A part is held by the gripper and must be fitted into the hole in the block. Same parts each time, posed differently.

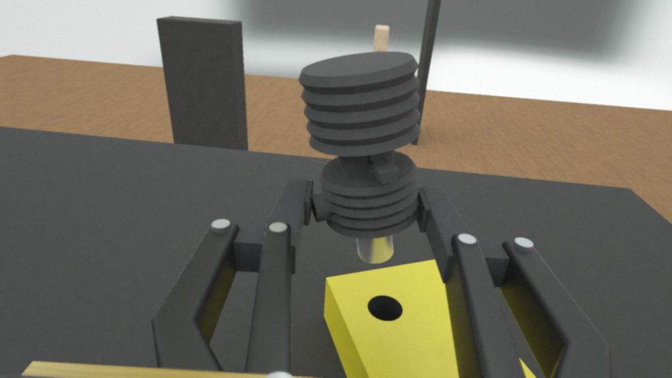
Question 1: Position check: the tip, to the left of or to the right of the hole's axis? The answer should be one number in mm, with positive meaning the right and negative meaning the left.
-6.6
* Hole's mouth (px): x=385, y=307

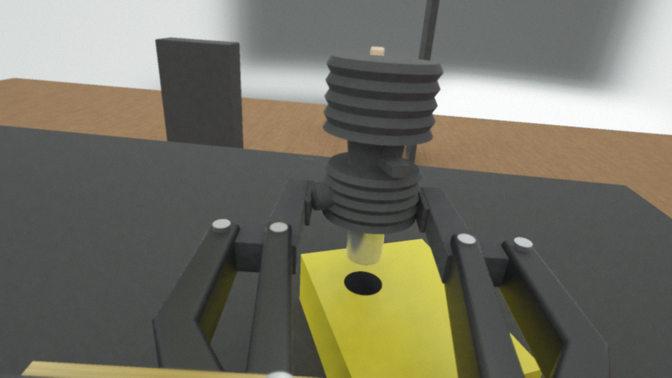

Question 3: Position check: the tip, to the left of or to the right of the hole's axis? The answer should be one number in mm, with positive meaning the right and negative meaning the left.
-0.9

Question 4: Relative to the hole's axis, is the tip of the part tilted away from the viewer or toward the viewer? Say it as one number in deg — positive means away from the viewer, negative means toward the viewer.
-3
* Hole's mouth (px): x=363, y=282

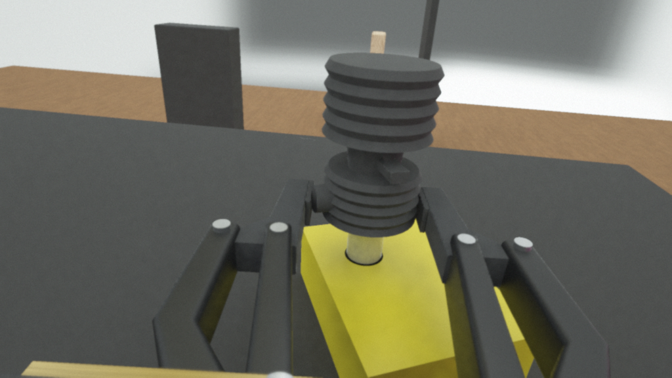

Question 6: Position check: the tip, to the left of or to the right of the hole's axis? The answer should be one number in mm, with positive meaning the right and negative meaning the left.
0.0

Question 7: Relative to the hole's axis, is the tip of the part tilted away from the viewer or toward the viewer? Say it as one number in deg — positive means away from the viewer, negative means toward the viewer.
0
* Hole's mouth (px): x=363, y=254

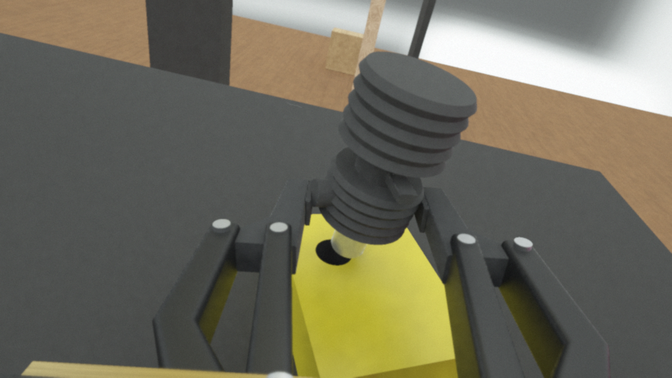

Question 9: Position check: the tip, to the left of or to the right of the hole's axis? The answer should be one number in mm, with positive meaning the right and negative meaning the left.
4.3

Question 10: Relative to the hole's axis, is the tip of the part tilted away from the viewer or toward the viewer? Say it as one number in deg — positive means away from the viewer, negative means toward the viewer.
2
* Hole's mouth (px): x=333, y=252

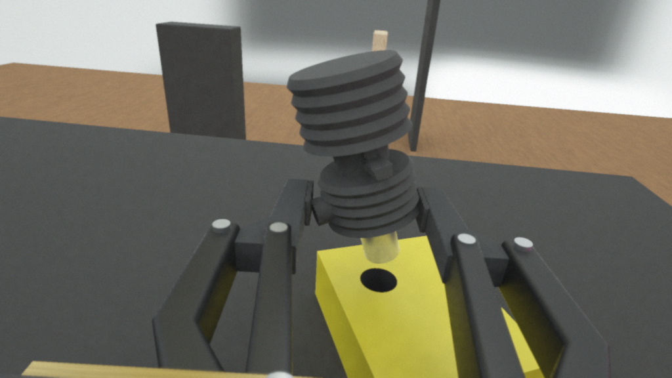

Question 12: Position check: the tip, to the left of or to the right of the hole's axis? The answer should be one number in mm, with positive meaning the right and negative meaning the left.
0.0
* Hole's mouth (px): x=378, y=279

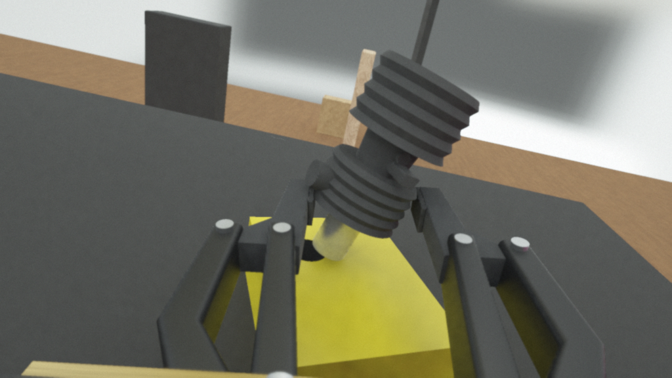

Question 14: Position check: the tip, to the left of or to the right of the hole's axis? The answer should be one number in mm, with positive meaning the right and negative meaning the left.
7.2

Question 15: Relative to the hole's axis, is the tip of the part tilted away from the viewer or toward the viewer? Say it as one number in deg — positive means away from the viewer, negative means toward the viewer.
-6
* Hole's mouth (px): x=307, y=249

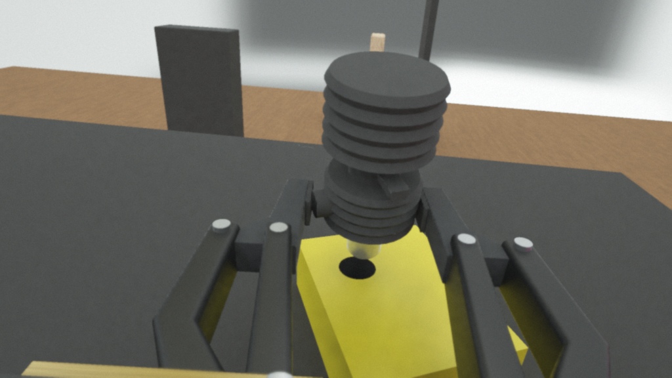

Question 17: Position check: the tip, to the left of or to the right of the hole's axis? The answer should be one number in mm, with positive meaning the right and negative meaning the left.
1.6

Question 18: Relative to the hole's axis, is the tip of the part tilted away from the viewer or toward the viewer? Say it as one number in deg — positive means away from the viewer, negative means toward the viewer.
11
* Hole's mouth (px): x=357, y=267
